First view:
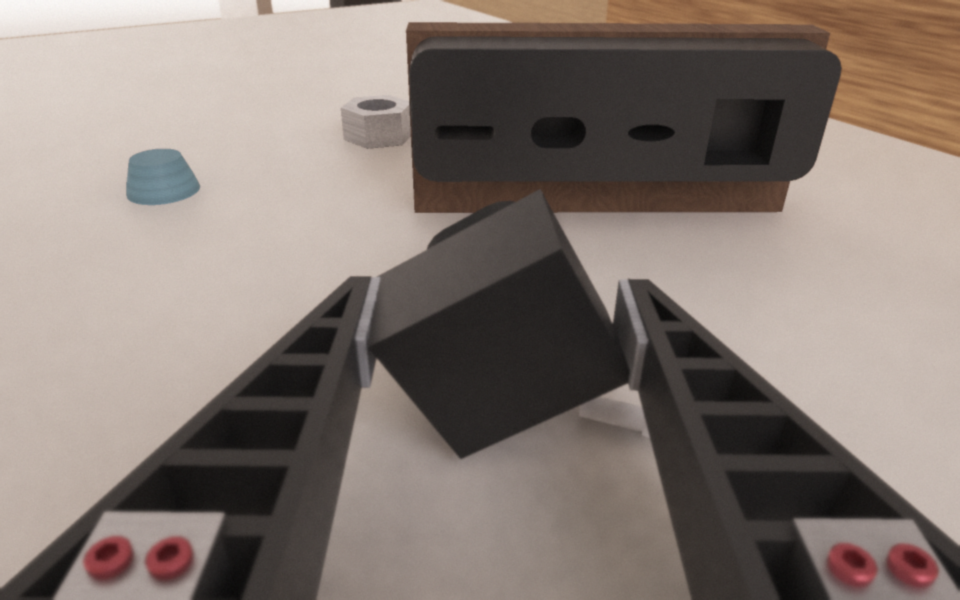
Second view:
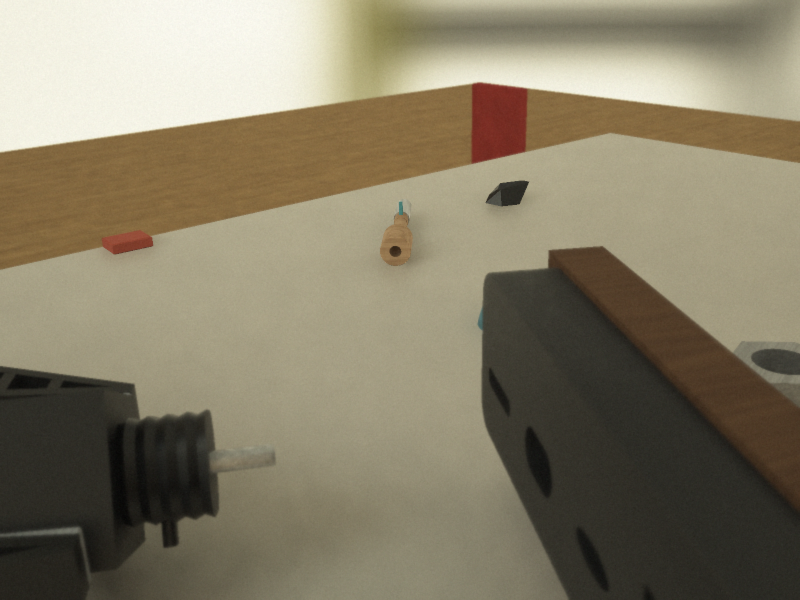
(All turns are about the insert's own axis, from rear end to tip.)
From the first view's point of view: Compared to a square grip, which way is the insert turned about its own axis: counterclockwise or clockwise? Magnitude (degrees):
Counterclockwise, 29.5°
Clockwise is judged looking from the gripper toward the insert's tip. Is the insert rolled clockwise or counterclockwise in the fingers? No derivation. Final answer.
Counterclockwise
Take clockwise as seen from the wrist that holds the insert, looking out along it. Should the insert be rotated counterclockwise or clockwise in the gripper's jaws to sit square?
Clockwise
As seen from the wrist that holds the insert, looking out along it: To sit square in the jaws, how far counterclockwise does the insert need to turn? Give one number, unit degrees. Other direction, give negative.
-29.5
